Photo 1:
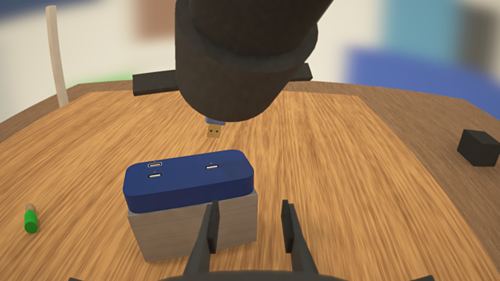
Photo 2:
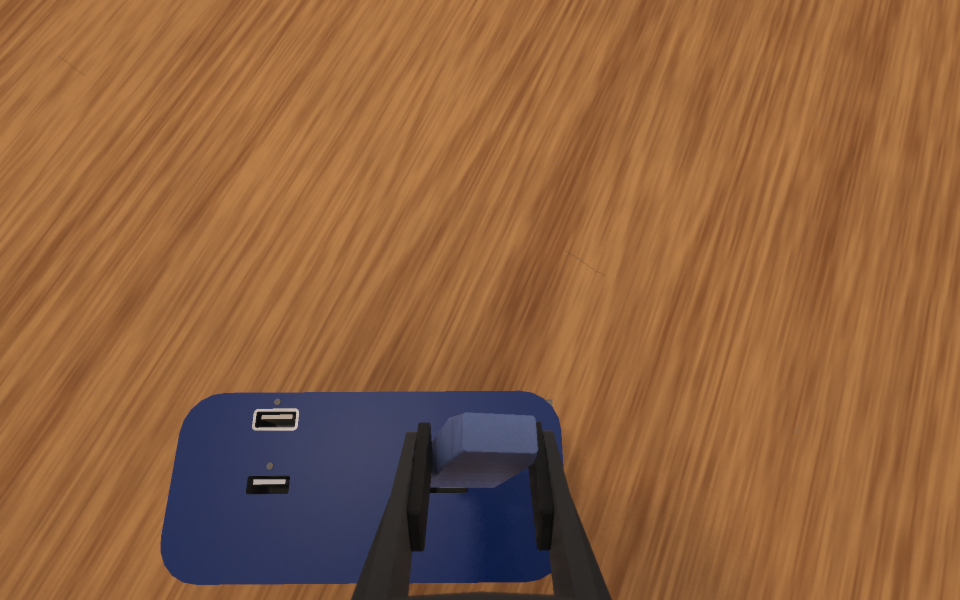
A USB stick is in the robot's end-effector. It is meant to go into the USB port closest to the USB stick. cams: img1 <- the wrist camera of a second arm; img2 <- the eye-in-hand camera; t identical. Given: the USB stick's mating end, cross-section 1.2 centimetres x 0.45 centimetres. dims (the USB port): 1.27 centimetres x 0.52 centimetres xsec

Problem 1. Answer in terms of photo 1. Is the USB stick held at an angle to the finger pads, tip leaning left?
yes
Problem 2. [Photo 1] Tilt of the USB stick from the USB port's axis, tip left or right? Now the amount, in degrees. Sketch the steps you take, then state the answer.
Tip at (212, 136)
10 mm back along its center line: (214, 125)
If it were straight, that would be at (211, 126)
The difference has a component of 2.6 px right
At about 1.16 px/mm, that's 2.6 / 1.16 = 2.2 mm
Its back end leans asin(2.2 / 10) = 13° that way, so its tip points left
Answer: 13° left
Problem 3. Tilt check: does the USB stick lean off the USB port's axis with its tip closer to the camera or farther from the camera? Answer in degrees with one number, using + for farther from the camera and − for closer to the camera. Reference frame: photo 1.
-11
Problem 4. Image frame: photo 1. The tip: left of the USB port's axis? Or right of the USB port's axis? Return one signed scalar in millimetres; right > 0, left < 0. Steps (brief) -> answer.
Tip at (212, 136), USB port at (212, 166)
Gap along the axis ≈ 29.7 mm
Pushed straight in, it lands at (214, 165)
Its miss has a component of 2.5 px right
Scale that way ≈ 1.08 px/mm
Offset = 2.5 / 1.08 = 2.3 mm
Answer: 2.3
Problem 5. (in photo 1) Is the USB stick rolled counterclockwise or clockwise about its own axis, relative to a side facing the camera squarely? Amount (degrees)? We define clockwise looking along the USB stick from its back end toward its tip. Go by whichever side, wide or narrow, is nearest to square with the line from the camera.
Hard to tell from this view: somewhere between 7° clockwise and 27° counterclockwise. A closer look or another angle would help.
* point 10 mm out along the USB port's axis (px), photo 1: (211, 157)
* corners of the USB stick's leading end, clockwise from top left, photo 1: (205, 135), (218, 136), (219, 138), (206, 136)
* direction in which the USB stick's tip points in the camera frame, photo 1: [-0.20, 0.95, 0.23]
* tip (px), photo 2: (449, 478)
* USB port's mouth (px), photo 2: (446, 483)
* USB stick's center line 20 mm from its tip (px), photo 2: (468, 461)
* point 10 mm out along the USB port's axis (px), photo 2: (444, 483)
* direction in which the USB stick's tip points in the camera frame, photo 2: [-0.25, 0.46, 0.85]
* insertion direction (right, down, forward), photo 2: [0.00, 0.34, 0.94]
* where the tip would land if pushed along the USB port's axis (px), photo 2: (454, 480)
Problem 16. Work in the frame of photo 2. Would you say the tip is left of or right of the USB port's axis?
right
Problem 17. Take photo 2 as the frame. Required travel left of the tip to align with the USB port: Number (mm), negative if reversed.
2.4
